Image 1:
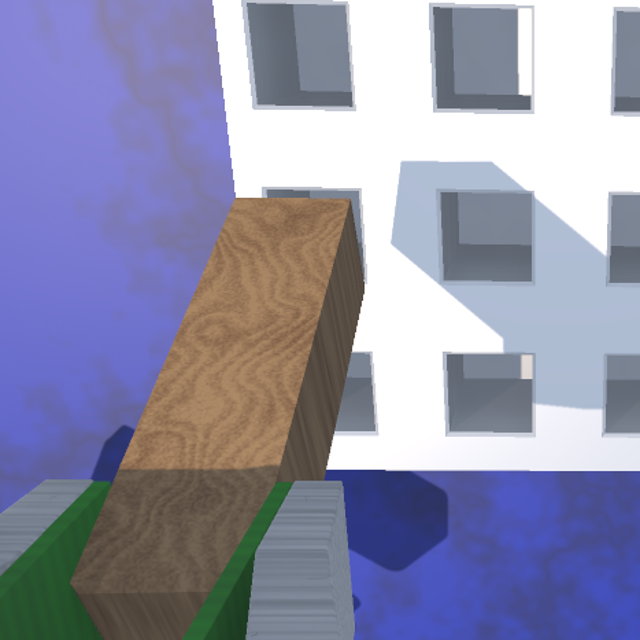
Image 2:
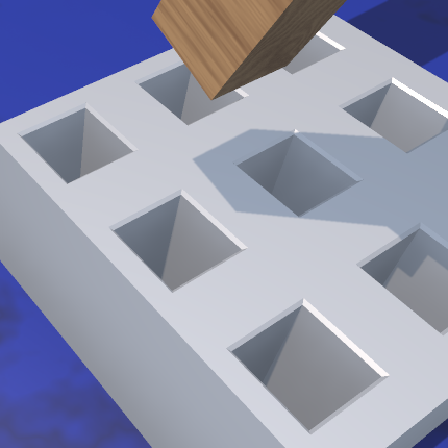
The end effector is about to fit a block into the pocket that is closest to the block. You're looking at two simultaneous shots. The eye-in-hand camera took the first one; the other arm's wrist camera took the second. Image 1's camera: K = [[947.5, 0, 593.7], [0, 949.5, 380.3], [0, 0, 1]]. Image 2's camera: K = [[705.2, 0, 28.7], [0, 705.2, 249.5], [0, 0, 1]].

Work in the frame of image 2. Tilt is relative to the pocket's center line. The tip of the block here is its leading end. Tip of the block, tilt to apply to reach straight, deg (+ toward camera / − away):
12.8°

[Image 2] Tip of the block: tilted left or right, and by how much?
Left by 17.3°

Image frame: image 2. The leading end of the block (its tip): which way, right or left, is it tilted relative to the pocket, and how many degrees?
Left, 17.3°

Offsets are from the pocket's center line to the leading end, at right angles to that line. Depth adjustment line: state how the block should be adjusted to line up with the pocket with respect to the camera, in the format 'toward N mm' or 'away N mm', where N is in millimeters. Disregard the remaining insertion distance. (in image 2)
toward 13.1 mm
